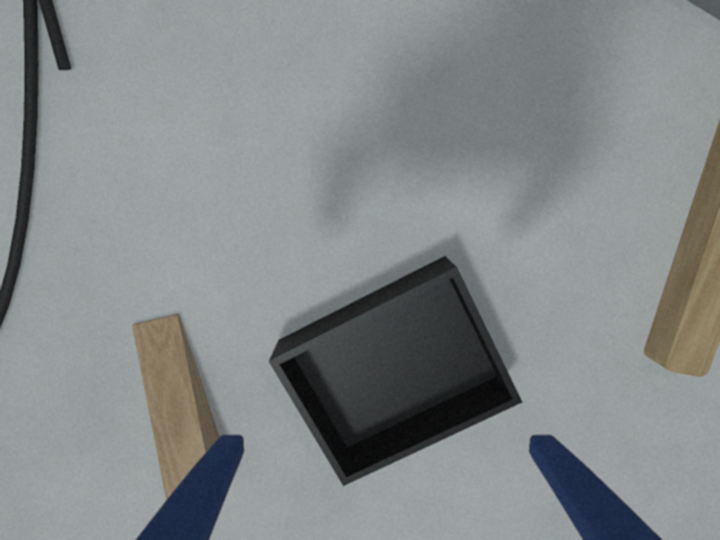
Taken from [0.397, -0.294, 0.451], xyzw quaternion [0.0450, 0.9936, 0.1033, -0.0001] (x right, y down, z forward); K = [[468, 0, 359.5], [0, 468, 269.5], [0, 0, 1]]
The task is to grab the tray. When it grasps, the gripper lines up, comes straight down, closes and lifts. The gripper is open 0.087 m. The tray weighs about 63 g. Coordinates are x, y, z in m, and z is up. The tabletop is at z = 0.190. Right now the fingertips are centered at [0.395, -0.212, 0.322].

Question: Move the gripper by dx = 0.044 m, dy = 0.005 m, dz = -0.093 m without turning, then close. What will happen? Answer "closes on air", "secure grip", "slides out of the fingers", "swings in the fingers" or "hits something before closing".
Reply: closes on air
